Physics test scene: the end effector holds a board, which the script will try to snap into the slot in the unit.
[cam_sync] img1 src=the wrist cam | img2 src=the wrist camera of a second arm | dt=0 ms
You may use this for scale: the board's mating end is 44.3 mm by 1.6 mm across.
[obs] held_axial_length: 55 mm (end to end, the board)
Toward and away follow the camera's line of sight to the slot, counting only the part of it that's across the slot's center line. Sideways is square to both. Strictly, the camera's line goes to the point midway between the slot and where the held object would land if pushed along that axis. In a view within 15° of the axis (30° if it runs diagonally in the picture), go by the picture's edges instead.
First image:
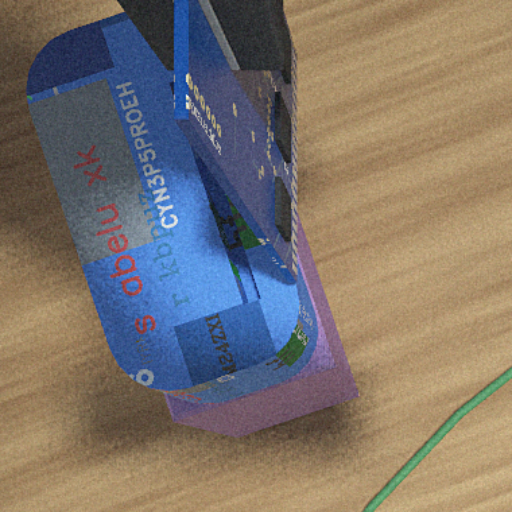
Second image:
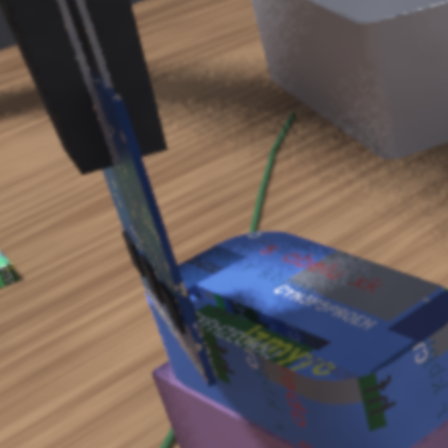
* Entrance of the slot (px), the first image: [214, 190]
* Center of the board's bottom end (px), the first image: [292, 168]
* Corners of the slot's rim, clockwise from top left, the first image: [168, 82], [186, 76], [261, 298], [243, 304]
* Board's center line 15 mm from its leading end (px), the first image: [273, 123]
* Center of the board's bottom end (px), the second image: [179, 336]
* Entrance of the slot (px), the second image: [252, 315]
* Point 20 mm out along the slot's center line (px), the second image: [227, 230]
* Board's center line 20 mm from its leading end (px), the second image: [149, 249]
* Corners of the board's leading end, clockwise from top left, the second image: [147, 296], [154, 293], [217, 383], [208, 387]
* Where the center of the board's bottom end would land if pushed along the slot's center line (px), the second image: [183, 348]
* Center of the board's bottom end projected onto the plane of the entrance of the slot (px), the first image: [296, 175]
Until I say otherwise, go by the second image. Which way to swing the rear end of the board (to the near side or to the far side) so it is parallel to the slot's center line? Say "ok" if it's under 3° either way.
ok
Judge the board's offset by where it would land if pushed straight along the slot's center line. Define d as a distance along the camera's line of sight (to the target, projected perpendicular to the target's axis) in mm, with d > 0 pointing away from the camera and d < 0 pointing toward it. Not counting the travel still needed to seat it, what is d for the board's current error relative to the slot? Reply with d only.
-6
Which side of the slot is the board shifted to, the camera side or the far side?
The camera side, 6 mm.
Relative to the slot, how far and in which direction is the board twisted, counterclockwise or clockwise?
It's twisted 18.6° clockwise.
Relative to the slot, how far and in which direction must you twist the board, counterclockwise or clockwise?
Twist it 18.6° counterclockwise.
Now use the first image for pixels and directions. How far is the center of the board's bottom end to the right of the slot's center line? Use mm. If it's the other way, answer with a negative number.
15
